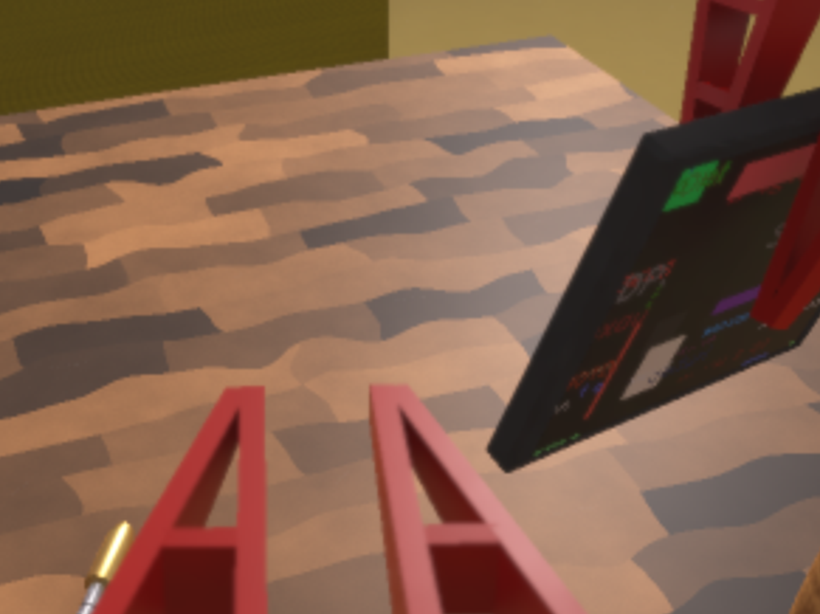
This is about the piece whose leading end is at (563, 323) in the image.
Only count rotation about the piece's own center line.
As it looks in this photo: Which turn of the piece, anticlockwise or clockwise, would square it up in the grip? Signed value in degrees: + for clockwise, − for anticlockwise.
-19

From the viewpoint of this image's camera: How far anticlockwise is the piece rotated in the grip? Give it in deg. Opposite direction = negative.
-19
